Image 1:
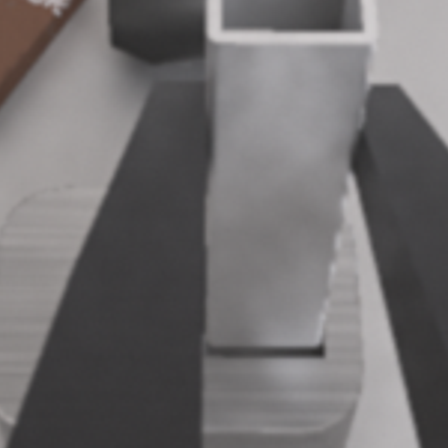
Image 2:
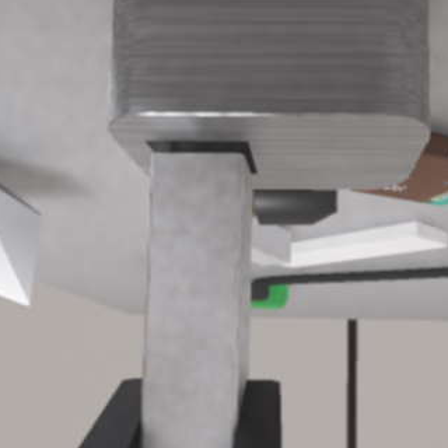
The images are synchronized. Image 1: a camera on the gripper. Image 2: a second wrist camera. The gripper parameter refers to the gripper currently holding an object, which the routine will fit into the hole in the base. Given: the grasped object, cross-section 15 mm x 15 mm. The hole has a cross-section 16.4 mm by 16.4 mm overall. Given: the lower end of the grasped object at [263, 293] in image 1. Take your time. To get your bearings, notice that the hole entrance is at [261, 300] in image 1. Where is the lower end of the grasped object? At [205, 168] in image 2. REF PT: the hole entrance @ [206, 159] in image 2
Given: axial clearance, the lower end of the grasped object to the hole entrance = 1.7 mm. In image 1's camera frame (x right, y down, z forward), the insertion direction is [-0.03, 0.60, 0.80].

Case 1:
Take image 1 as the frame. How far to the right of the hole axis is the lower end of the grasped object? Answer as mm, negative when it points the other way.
0.1

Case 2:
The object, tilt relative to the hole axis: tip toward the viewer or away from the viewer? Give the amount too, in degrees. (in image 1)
0.0 degrees

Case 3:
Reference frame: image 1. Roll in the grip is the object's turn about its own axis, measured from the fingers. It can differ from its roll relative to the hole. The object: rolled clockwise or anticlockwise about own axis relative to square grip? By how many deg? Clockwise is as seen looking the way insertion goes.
0.0 degrees
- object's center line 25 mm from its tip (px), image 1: [271, 199]
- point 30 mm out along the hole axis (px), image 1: [272, 186]
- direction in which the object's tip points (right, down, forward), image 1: [-0.02, 0.60, 0.80]
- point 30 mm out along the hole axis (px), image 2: [200, 333]
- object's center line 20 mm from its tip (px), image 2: [202, 283]
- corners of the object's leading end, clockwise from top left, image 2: [149, 152], [243, 153], [253, 182], [172, 181]
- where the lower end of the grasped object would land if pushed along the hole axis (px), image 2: [205, 159]
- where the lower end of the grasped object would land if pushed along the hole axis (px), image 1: [262, 299]

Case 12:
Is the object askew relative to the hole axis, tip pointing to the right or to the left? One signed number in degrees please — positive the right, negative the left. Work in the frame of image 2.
-0.1
